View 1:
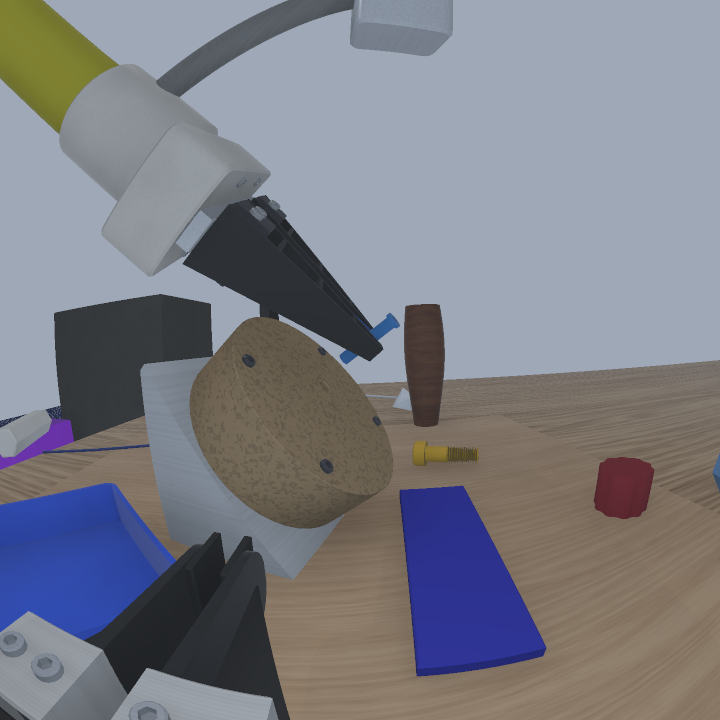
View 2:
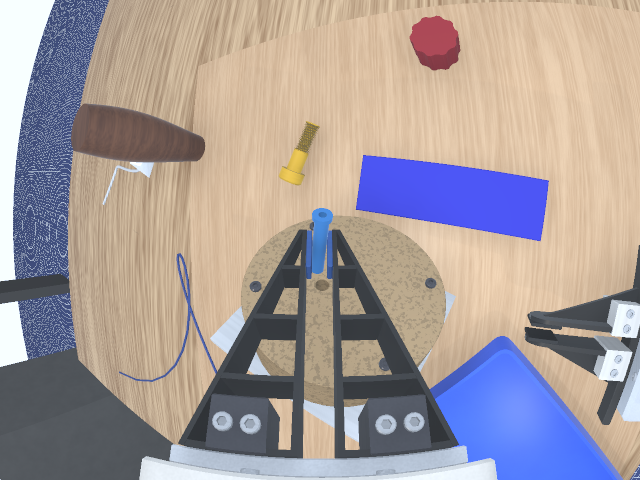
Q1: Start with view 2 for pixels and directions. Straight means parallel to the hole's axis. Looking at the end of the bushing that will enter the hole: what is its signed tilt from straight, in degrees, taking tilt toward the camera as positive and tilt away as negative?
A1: 2°

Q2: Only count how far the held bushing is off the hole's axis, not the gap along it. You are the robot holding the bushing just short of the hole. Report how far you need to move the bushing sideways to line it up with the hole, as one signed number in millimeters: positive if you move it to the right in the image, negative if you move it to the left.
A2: +2.6 mm

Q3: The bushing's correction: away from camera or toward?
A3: Away from the camera.

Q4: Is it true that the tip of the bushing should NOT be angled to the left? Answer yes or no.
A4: yes

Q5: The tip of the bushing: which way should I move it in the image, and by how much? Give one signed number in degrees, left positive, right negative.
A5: -3°

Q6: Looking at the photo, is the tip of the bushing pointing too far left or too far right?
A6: It's pointing too far left.
